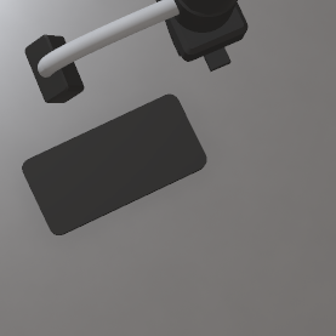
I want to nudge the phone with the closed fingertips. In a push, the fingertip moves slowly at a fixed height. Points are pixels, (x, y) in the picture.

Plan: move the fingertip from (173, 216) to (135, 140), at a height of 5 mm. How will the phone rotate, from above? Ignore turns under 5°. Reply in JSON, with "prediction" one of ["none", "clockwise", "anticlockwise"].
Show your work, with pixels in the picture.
In the picture, it goes mostly up.
The center of mass is at (114, 164).
The push's line passes right of the center of mass.
Pushing up, right of the center of mass, turns it counterclockwise.
Answer: {"prediction": "anticlockwise"}
